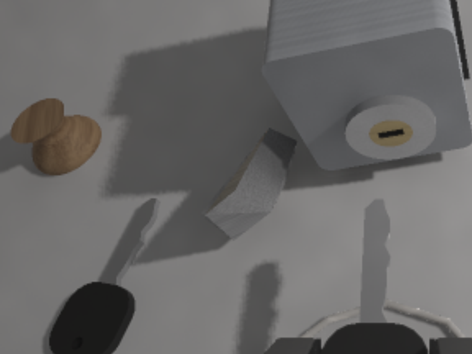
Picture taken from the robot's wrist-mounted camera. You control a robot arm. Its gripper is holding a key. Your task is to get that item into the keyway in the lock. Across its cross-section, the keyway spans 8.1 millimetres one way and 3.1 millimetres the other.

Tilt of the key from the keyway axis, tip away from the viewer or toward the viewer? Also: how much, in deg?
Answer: toward, 1°

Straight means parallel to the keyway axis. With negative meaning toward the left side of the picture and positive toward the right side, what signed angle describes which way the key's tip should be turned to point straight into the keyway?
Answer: -3°

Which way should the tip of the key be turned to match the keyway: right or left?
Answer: Left

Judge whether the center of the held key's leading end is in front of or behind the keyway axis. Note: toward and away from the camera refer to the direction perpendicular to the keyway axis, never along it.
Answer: in front

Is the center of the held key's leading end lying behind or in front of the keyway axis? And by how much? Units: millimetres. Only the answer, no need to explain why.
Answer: in front, 5.8 mm

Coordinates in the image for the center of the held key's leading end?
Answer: (379, 201)

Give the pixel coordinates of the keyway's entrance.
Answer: (390, 133)

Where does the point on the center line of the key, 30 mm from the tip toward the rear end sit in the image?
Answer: (376, 309)

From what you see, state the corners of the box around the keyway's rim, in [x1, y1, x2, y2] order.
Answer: [377, 128, 404, 138]

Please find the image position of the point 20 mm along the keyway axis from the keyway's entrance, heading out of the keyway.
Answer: (394, 188)

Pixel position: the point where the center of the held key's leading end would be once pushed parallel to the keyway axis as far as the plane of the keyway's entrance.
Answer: (376, 122)

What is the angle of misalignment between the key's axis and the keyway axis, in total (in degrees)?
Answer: 4°
